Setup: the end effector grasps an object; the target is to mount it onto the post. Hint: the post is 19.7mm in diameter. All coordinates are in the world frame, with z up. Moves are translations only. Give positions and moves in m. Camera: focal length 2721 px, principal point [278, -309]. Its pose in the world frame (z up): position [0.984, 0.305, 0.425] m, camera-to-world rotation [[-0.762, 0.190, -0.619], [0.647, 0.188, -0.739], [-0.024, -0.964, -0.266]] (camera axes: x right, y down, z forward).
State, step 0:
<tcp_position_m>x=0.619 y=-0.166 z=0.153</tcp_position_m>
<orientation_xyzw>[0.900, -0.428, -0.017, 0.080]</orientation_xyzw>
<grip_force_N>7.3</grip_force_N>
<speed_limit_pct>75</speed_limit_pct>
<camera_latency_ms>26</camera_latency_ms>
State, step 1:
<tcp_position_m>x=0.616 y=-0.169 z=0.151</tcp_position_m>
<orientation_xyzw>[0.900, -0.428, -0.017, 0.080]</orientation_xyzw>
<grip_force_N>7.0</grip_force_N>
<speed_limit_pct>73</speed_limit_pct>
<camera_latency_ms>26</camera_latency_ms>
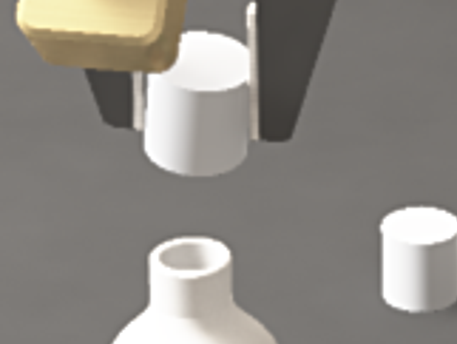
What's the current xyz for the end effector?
x=0.616 y=-0.169 z=0.151
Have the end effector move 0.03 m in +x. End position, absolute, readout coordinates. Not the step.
x=0.646 y=-0.169 z=0.151
